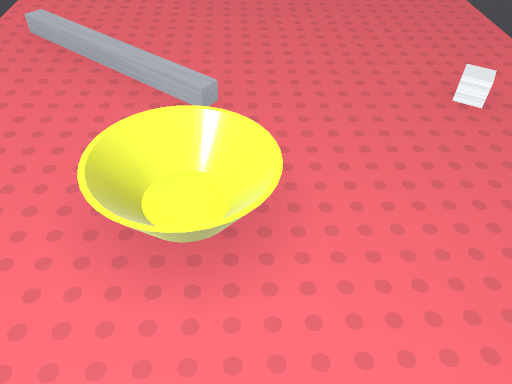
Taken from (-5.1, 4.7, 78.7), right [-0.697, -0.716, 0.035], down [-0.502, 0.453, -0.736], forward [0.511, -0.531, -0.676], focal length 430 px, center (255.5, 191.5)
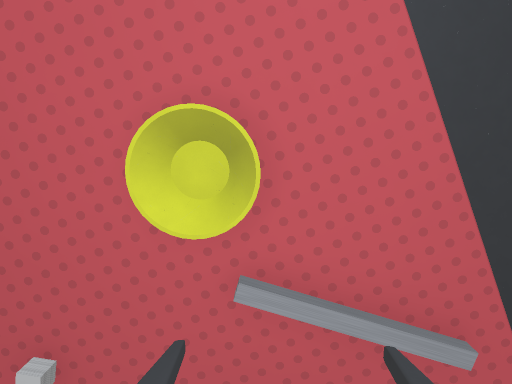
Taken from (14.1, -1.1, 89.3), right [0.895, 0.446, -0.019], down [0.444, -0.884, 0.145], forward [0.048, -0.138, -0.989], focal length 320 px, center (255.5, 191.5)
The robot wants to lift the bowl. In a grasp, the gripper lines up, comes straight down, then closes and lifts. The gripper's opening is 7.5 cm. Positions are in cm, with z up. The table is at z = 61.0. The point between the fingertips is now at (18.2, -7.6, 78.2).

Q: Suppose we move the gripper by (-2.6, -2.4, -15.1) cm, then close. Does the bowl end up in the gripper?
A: No.

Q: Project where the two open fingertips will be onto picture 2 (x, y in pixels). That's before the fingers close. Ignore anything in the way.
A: (188, 245) and (275, 248)
